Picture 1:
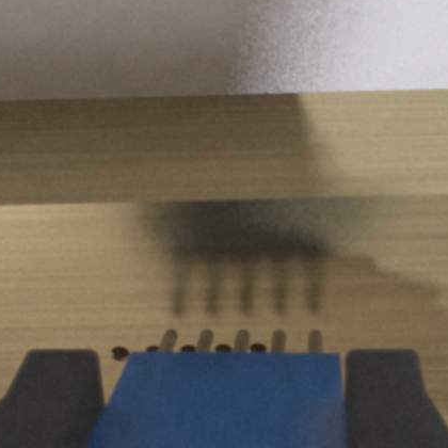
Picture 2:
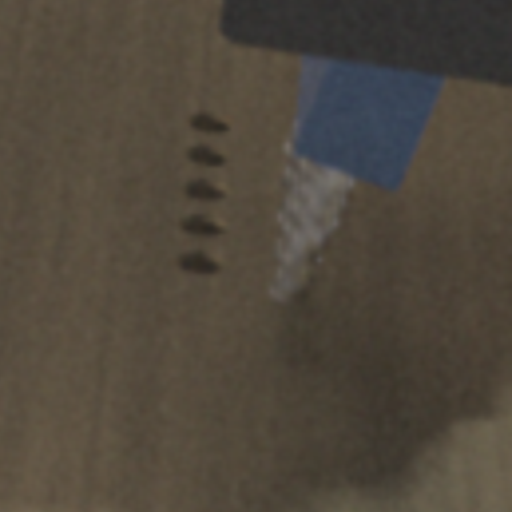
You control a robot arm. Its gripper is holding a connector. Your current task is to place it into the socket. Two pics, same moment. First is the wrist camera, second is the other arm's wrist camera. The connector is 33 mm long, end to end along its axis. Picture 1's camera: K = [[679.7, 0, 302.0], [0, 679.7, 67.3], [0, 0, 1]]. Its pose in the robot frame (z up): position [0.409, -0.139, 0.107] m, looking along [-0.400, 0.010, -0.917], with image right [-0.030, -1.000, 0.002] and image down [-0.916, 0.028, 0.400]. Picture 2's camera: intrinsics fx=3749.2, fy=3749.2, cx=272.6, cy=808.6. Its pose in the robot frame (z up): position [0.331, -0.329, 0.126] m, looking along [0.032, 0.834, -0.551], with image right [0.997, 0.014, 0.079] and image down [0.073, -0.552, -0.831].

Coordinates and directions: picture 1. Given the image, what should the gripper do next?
Tilt the connector's back end 3 deg right and 16 deg to the far side, pivoting on its leading end. Shift the connector 7.4 mm left and 6.7 mm to the far side. Then push it straight in.
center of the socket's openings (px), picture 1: (188, 352)
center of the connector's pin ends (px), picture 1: (243, 335)
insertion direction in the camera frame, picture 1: [0.00, -0.40, 0.92]
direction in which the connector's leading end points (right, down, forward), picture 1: [0.01, -0.13, 0.99]
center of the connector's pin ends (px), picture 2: (293, 222)
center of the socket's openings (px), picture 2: (206, 189)
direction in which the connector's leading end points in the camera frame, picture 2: [-0.35, 0.78, 0.52]
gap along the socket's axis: 2.2 mm
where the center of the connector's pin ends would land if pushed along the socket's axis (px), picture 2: (290, 257)
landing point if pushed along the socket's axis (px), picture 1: (244, 324)
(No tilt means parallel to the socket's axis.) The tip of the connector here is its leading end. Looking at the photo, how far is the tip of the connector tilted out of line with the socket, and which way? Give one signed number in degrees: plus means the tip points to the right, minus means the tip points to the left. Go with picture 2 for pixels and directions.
-16°
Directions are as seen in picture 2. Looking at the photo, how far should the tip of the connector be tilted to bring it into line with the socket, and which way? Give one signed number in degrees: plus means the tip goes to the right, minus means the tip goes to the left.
16°
